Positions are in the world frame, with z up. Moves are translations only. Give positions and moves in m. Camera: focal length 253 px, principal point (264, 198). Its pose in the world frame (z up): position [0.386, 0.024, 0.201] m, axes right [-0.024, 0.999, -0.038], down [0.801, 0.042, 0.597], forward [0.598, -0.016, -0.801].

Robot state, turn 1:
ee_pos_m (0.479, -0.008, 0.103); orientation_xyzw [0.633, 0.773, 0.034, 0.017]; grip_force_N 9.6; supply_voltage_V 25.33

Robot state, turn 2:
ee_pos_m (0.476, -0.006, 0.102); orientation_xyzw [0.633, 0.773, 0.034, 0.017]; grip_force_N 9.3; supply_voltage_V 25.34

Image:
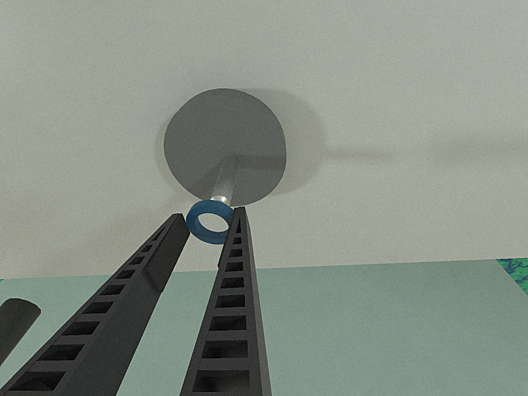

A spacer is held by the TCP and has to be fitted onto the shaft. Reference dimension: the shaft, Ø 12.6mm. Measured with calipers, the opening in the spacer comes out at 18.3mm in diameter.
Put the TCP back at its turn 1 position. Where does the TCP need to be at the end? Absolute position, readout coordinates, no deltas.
(0.479, -0.008, 0.103)

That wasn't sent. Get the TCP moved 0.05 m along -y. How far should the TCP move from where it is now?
(0.000, -0.050, 0.000)
